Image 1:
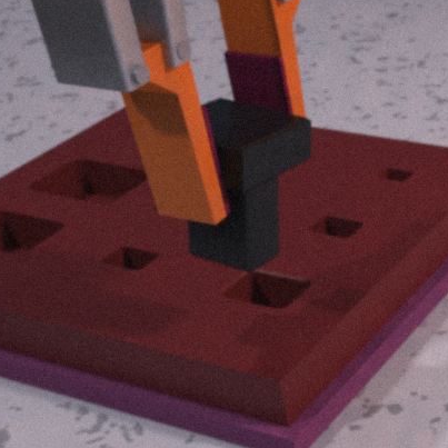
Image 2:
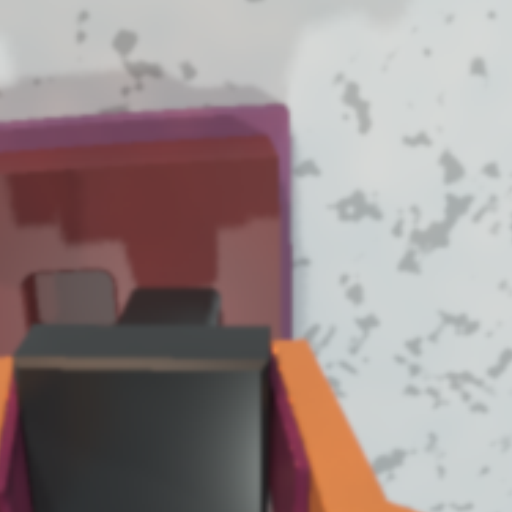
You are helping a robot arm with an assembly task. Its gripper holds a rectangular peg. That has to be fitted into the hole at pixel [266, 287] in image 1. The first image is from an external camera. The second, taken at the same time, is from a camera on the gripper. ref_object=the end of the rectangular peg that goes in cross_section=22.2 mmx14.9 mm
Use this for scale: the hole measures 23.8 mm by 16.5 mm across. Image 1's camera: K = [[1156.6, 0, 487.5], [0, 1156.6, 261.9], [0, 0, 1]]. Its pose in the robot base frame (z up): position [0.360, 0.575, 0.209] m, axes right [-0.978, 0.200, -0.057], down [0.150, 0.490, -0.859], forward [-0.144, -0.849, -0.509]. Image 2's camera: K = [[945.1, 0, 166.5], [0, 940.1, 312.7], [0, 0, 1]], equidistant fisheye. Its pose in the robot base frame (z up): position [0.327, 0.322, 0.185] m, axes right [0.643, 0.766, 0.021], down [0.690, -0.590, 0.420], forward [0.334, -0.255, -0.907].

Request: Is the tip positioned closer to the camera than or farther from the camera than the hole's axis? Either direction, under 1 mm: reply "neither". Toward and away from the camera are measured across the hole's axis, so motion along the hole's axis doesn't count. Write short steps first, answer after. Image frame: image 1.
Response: Image 1: tip at [234, 255], hole at [266, 287]
Image 2: tip at [177, 349], hole at [73, 331]
Let g be the gap along the axis, d the offset away from image 1's camera, and s the offset to the right in image 1
s ≈ -7.3 mm
In image 1 it looks 10.7 mm out along the axis: 0.86 g + 0.51 d + 0.01 s = 10.7
In image 2 it looks 17.2 mm across the axis (right is positive): -0.58 d - 0.81 s = 17.2
Solving: g = 24.1 mm, d = -19.5 mm
Answer: Closer

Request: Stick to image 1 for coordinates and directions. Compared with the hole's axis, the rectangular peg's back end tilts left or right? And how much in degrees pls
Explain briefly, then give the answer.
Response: Tip at [234, 255]
30 mm back along its center line: [231, 156]
If it were straight, that would be at [215, 160]
The difference has a component of 16.1 px right
At about 3.75 px/mm, that's 16.1 / 3.75 = 4.3 mm
Its back end leans asin(4.3 / 30) = 8° that way, so its tip points left
Answer: Right, 8°

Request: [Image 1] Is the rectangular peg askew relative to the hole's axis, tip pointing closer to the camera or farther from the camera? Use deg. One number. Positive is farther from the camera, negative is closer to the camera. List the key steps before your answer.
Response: If it were straight, the rectangular peg would be seen about 61° from end-on
It's seen about 65° from end-on
Its back end leans 65 - 61 = 4° farther from the camera, so its tip points closer to the camera
Answer: -4

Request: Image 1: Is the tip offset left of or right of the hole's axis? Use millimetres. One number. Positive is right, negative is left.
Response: -7.3
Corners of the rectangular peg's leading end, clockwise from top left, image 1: [190, 255], [219, 239], [278, 255], [249, 272]
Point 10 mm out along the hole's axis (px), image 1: [260, 260]
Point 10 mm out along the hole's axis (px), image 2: [69, 355]
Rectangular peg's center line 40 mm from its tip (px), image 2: [143, 474]
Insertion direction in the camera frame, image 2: [-0.02, -0.42, 0.91]
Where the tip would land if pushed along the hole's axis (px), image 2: [173, 291]
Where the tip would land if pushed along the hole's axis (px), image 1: [247, 325]
